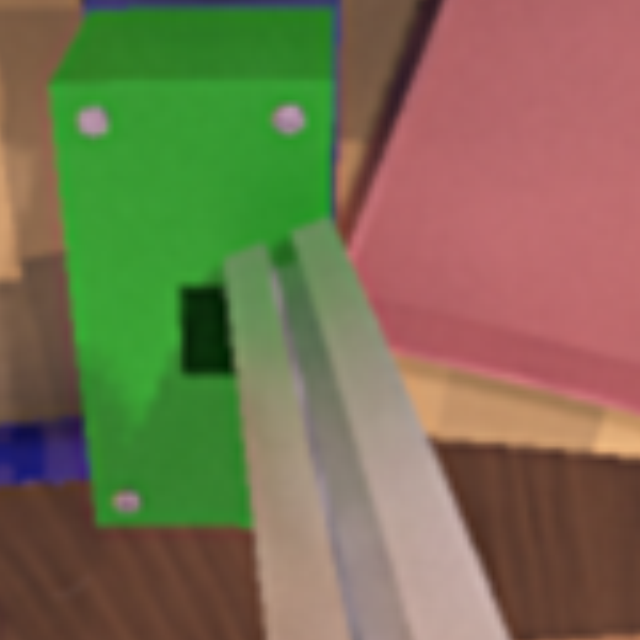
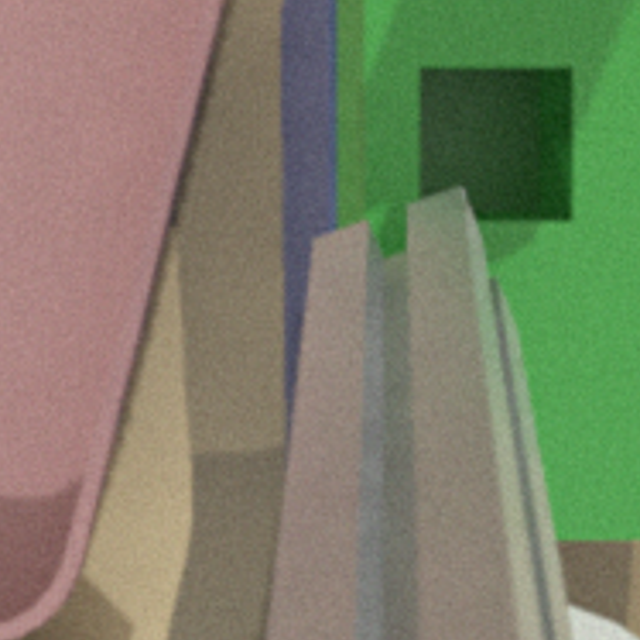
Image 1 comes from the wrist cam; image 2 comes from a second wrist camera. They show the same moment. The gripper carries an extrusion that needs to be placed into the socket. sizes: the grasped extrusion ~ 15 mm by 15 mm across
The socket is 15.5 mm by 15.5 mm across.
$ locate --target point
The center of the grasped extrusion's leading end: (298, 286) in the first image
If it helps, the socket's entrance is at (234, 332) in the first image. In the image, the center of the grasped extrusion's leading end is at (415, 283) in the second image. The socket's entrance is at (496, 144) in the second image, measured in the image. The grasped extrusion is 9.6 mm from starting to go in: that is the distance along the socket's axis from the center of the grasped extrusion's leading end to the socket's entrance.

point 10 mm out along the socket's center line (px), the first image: (229, 368)
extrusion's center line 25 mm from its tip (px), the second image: (419, 371)
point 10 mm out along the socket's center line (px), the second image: (512, 146)
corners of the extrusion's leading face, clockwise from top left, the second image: (314, 239), (461, 185), (516, 327), (370, 379)
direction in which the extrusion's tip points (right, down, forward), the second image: [0.10, -0.21, 0.97]
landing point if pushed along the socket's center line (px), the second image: (404, 275)
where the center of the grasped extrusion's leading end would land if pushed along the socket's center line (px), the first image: (300, 254)
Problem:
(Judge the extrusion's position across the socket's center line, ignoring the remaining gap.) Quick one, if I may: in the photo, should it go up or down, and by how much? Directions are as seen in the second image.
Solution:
Up, 13 mm
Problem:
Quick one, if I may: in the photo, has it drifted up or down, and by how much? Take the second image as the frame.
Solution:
Down, 13 mm
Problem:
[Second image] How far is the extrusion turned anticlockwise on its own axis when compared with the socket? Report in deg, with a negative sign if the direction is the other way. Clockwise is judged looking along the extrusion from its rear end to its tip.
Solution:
+22
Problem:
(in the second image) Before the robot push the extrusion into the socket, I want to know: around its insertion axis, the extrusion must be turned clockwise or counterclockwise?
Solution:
Clockwise
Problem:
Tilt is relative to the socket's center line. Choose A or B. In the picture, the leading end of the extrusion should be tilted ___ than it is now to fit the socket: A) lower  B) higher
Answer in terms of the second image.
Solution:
A
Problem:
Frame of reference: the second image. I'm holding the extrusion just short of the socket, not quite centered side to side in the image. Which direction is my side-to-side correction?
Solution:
Rightward.
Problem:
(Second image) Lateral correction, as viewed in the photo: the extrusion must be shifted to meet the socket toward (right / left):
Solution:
Right
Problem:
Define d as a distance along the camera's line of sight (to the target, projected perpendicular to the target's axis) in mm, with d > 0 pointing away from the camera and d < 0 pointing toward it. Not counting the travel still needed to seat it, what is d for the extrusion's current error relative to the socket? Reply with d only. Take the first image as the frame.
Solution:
-14
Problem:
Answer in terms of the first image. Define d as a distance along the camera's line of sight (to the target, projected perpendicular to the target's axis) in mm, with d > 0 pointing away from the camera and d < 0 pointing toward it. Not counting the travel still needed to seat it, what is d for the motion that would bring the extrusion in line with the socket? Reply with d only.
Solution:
14
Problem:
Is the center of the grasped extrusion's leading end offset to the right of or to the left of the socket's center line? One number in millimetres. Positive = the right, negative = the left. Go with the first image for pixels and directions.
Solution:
+8
